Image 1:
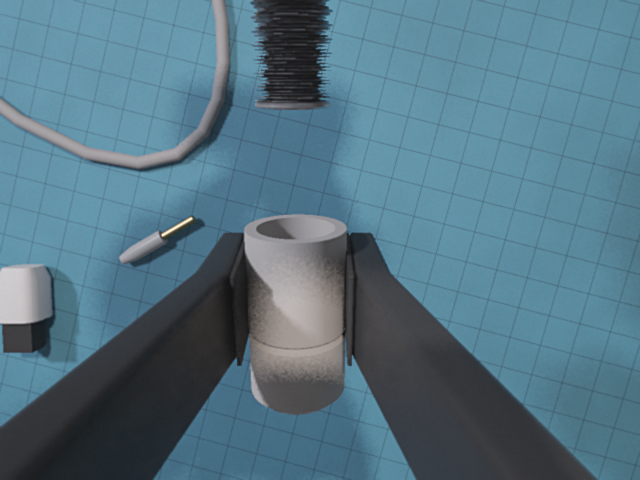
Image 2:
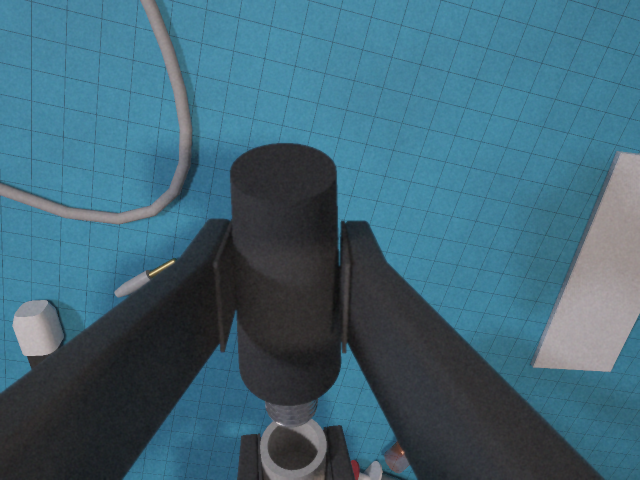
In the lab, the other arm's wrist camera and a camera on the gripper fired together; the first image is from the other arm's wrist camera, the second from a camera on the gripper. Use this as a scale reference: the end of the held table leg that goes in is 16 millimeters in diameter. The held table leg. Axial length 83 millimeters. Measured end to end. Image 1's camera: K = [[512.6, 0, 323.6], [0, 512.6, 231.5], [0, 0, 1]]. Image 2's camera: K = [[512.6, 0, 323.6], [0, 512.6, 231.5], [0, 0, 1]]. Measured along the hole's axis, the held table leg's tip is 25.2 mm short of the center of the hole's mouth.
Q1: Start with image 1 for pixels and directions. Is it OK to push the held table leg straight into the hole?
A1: Yes. It's lined up and straight, so push it straight in.

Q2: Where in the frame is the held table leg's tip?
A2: (293, 107)

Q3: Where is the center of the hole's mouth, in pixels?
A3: (295, 227)

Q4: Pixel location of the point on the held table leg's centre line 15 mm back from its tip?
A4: (292, 27)

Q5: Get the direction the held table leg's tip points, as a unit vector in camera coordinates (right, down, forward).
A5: [0.00, 0.96, 0.29]

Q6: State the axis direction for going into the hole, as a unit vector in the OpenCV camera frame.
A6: [0.00, 0.96, 0.29]

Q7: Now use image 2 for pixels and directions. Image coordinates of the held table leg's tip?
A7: (291, 404)

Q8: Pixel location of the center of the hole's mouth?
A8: (293, 444)

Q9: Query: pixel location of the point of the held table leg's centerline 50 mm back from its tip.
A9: (287, 288)

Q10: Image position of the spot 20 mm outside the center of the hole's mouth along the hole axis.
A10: (292, 412)

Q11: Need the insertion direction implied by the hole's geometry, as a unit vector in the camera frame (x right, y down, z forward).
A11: [-0.02, 0.76, 0.65]

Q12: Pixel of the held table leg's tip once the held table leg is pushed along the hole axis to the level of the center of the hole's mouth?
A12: (293, 445)

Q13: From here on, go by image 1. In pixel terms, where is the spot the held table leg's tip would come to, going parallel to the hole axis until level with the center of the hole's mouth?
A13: (295, 228)

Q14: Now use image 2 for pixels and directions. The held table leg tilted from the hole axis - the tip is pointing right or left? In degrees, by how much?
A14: 0°
